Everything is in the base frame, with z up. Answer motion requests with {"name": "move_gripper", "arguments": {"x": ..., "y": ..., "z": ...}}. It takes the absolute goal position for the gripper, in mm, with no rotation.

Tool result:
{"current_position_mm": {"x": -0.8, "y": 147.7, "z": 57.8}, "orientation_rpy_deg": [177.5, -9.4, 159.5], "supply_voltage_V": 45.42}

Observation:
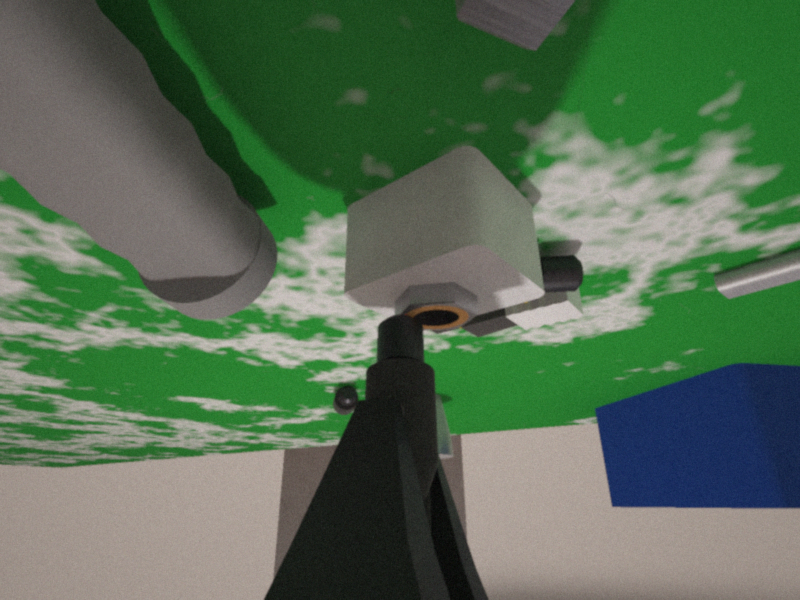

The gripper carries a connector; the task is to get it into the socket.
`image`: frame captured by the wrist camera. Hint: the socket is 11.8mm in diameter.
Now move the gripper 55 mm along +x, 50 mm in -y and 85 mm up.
{"name": "move_gripper", "arguments": {"x": 54.2, "y": 97.7, "z": 142.8}}
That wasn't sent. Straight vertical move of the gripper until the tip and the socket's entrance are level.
{"name": "move_gripper", "arguments": {"x": -0.8, "y": 147.7, "z": 56.4}}
